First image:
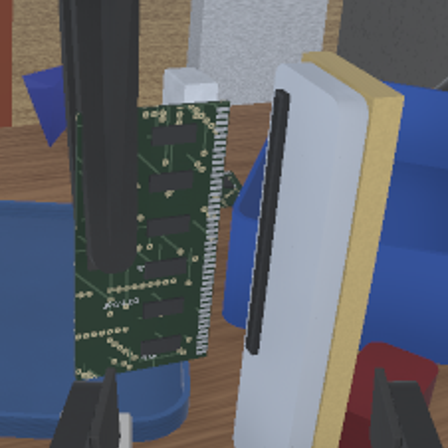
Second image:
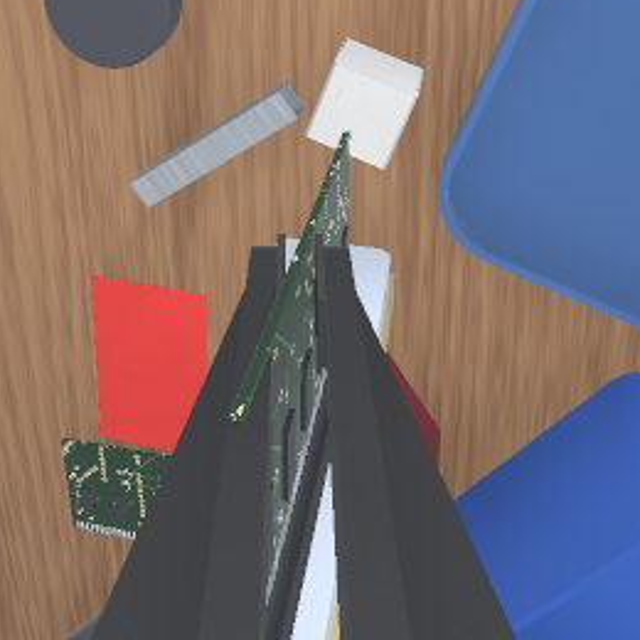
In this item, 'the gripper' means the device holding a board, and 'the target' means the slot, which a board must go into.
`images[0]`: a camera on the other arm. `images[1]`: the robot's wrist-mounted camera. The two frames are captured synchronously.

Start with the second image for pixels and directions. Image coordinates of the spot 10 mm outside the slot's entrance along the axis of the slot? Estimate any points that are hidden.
(307, 453)
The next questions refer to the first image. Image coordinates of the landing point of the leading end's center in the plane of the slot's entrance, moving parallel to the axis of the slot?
(262, 231)
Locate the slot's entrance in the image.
(261, 232)
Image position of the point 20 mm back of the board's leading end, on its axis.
(153, 247)
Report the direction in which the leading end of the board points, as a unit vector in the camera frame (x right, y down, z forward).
[0.90, -0.09, 0.42]
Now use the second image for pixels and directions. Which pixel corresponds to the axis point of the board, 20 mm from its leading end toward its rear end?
(307, 343)
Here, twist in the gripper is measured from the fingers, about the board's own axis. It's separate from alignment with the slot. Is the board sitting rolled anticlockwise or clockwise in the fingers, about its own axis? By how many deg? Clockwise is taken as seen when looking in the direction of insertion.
Clockwise, 12.5°
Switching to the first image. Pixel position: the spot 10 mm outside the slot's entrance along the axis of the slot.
(231, 236)
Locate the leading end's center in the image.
(216, 238)
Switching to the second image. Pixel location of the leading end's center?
(307, 433)
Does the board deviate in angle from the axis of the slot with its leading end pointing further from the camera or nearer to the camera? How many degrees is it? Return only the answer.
Nearer, 0.1°
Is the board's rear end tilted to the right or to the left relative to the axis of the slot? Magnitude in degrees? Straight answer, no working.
Left, 0.2°
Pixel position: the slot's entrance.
(307, 494)
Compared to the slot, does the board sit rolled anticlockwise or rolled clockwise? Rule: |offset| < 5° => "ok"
ok
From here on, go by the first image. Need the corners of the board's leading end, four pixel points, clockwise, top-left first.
(227, 106), (230, 108), (207, 351), (205, 348)
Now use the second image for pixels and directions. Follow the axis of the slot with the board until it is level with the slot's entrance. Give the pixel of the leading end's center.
(306, 495)
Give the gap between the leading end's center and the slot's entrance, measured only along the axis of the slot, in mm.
14.9 mm
